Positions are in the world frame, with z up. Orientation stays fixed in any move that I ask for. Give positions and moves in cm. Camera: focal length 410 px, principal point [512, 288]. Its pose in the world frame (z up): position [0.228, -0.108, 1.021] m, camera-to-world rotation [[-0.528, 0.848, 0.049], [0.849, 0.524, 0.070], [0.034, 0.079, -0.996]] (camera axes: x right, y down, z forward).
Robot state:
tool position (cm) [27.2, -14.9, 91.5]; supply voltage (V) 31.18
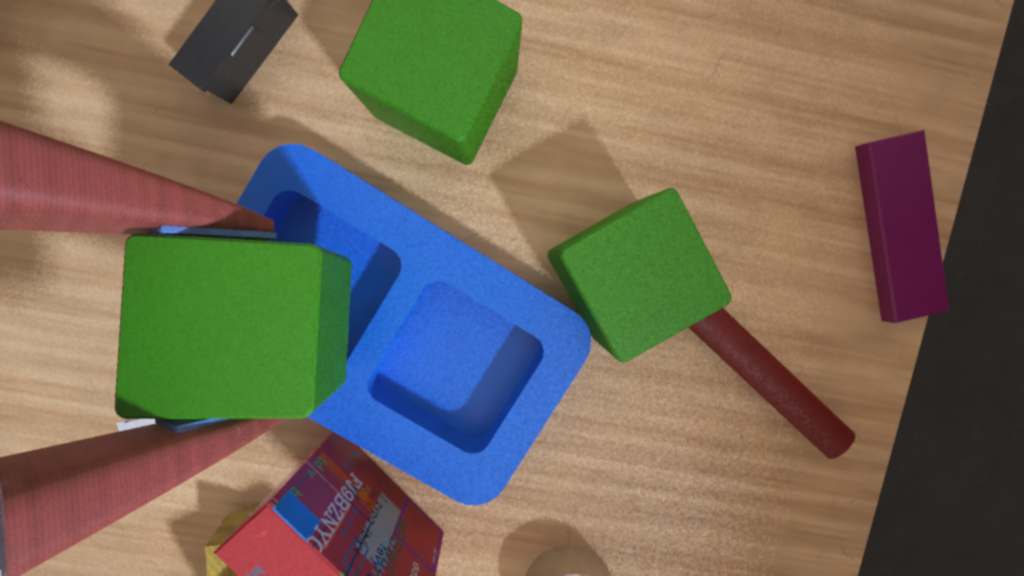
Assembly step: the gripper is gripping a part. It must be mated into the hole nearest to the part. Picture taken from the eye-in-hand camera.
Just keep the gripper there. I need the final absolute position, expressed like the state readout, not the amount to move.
[27.2, -14.9, 91.5]
